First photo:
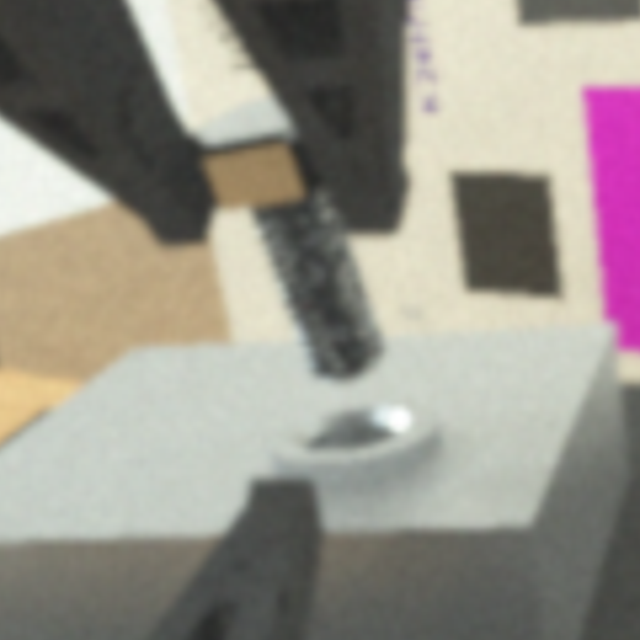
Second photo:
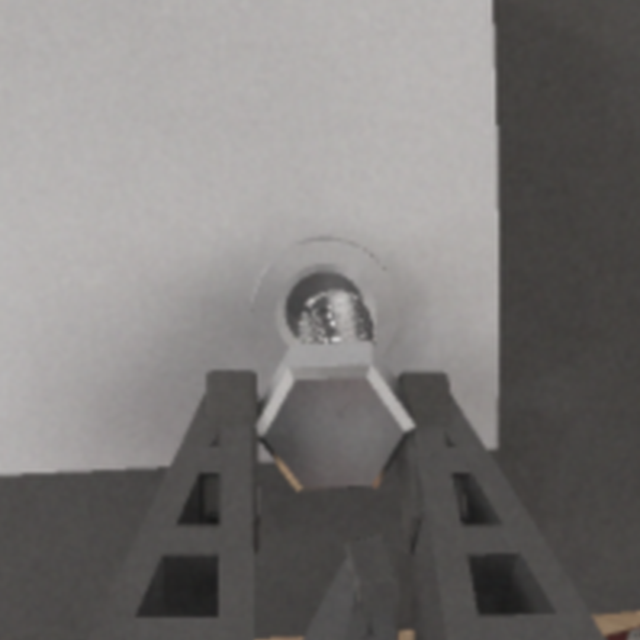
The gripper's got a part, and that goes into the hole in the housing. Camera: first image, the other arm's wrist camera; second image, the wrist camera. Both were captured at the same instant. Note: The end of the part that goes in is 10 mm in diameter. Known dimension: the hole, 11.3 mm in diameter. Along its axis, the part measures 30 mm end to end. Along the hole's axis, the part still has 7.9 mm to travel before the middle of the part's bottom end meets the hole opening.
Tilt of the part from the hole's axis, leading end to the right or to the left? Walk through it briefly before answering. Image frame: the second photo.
Leading end at (336, 323)
30 mm back along its center line: (333, 433)
If it were straight, that would be at (361, 388)
The difference has a component of 25.2 px to the left
At about 9.09 px/mm, that's 25.2 / 9.09 = 2.8 mm
Its tail end leans asin(2.8 / 30) = 5° that way, so its leading end points to the right
=> right

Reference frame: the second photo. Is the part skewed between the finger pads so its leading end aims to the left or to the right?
right

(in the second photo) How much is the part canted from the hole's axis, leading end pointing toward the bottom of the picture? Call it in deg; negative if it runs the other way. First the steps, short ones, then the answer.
Leading end at (336, 323)
30 mm back along its center line: (333, 433)
If it were straight, that would be at (361, 388)
The difference has a component of 46.3 px toward the bottom of the picture
At about 8.74 px/mm, that's 46.3 / 8.74 = 5.3 mm
Its tail end leans asin(5.3 / 30) = 10° that way, so its leading end points toward the top of the picture
=> -10
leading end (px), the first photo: (348, 364)
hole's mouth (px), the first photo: (352, 429)
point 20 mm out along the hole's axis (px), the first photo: (324, 264)
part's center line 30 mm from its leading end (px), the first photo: (262, 117)
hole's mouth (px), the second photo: (325, 312)
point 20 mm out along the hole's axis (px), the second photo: (339, 349)
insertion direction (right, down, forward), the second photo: [0.02, -0.29, 0.96]
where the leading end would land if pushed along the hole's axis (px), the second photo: (331, 310)
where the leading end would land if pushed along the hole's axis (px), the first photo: (359, 428)
